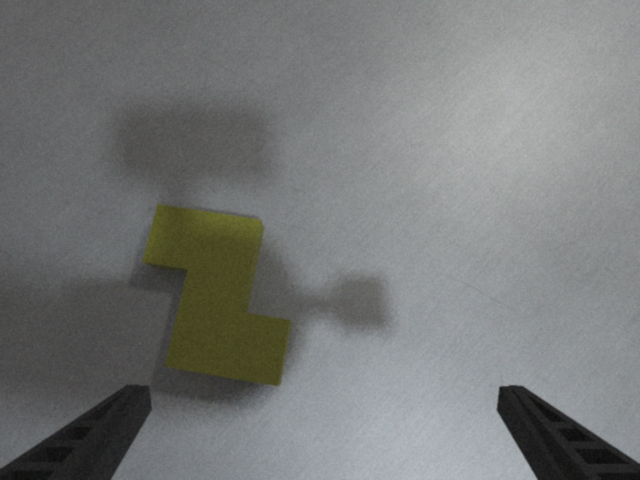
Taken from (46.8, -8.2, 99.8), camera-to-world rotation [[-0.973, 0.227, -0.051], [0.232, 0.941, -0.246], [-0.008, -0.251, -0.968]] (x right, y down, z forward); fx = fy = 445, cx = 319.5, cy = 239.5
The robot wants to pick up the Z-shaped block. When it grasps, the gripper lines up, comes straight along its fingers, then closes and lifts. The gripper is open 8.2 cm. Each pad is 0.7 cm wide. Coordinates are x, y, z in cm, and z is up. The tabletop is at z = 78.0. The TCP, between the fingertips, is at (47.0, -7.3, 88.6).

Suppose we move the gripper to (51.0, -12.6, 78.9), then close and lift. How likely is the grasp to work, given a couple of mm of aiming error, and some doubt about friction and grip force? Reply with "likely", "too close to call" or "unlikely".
likely

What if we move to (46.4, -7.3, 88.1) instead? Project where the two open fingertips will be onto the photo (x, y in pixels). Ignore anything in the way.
(183, 389) and (513, 389)

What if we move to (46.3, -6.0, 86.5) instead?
(211, 430) and (505, 430)

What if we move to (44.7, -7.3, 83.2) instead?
(270, 367) and (499, 368)

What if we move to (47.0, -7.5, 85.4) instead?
(189, 381) and (455, 381)
